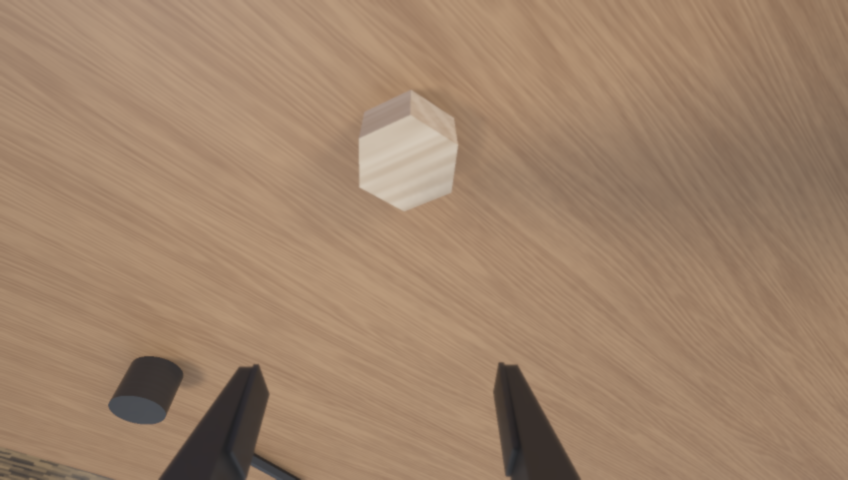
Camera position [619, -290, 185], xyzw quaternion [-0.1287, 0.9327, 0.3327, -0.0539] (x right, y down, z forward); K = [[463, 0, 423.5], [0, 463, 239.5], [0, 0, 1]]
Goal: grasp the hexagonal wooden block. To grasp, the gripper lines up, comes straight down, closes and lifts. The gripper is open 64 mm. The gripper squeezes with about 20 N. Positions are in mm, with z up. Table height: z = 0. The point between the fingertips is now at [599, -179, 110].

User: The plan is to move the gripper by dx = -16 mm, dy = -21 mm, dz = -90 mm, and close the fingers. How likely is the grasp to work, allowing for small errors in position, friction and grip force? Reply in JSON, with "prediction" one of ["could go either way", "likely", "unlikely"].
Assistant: {"prediction": "could go either way"}

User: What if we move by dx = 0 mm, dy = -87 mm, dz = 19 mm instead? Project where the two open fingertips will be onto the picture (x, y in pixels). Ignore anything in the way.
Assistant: [273, 131] and [755, 131]

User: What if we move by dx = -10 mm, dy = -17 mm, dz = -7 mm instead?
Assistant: [312, 326] and [547, 325]
